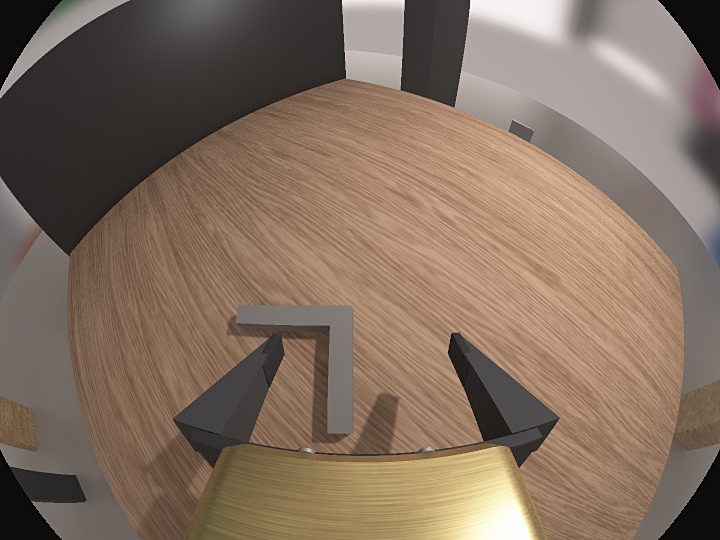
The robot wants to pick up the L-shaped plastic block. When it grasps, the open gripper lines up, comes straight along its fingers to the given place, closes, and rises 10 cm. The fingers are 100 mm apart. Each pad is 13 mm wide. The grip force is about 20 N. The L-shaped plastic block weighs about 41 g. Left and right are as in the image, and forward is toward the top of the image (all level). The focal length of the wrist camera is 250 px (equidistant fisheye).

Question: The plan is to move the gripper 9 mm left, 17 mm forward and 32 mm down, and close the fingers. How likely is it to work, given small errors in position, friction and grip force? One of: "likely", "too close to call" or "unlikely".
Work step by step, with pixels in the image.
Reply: Open fingertips: (287, 333) and (422, 334)
Their height above the table: 17 mm
Way in: clear.
The fingers overlap it by 5 mm from their tips.
Width at the pads: 16 mm
Once gripped, the pads press on it head-on.
Weight: about 41 g
Center of mass: (313, 345)
The pads can hold that.
Answer: likely
